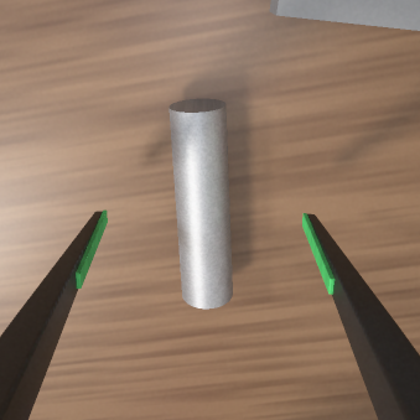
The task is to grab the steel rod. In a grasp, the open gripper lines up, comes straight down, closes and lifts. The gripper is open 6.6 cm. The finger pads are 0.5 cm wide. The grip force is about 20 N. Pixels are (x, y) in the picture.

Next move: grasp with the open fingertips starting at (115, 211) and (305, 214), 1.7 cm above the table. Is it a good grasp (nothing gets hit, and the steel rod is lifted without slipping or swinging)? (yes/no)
no
